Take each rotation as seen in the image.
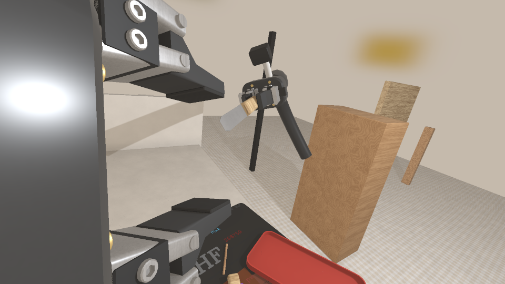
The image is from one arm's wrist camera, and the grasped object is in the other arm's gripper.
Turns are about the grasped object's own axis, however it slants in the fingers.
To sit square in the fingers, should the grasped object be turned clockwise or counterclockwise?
clockwise
